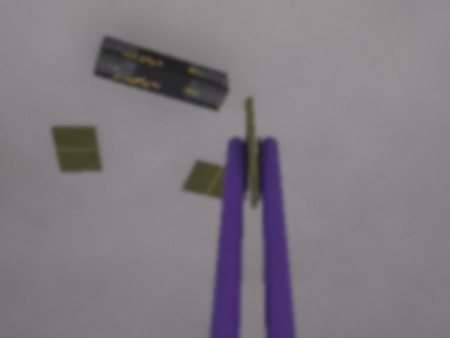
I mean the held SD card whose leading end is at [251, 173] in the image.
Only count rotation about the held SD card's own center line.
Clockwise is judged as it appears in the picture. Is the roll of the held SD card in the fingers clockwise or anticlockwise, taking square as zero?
Anticlockwise
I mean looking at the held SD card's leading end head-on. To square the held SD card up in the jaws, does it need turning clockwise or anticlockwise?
Anticlockwise
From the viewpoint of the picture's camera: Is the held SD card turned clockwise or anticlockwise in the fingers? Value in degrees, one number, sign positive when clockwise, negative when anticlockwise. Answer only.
-4.1
